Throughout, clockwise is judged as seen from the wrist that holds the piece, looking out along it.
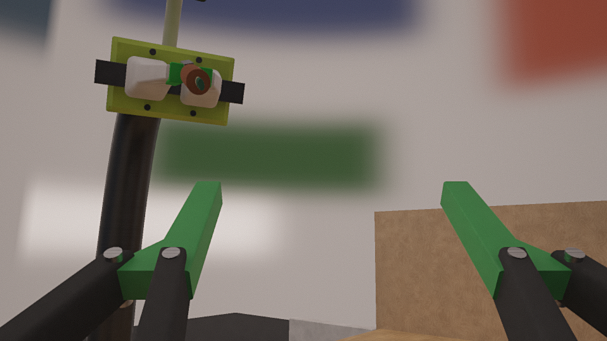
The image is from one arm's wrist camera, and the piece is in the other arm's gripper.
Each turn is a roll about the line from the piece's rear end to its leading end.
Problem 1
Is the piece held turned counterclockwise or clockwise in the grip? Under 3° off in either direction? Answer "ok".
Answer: clockwise
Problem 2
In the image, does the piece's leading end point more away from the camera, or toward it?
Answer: toward
